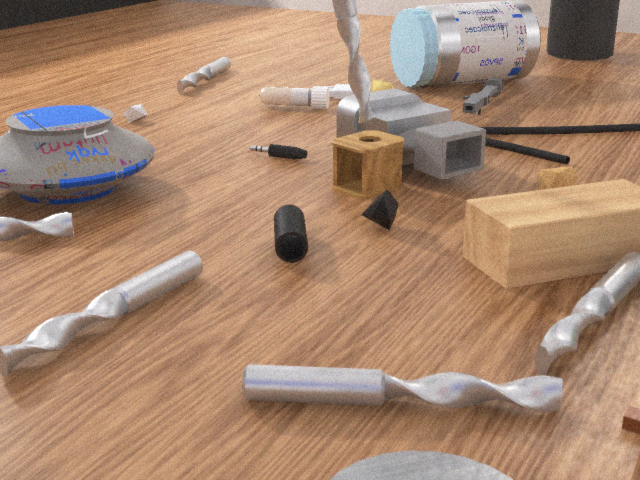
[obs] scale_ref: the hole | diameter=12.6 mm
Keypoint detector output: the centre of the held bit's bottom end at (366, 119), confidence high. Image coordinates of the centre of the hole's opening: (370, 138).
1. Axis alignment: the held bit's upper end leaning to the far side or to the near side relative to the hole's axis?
near side
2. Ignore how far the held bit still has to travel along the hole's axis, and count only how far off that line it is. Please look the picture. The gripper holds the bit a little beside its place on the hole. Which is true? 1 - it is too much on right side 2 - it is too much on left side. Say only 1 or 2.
2
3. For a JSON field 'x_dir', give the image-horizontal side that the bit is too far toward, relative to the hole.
left
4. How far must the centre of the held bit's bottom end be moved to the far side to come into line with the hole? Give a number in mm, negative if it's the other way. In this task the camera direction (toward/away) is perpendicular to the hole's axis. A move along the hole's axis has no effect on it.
-0.1
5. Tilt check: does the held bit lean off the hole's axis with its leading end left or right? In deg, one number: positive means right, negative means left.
11.4
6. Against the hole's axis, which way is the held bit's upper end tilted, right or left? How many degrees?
11.4 degrees left
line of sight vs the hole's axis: 74.5 degrees
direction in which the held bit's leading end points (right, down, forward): [0.20, 0.87, 0.45]
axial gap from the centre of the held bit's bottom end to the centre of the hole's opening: 11.2 mm
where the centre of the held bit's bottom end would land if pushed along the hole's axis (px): (366, 138)
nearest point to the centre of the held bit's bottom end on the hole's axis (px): (370, 119)
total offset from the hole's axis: 2.1 mm
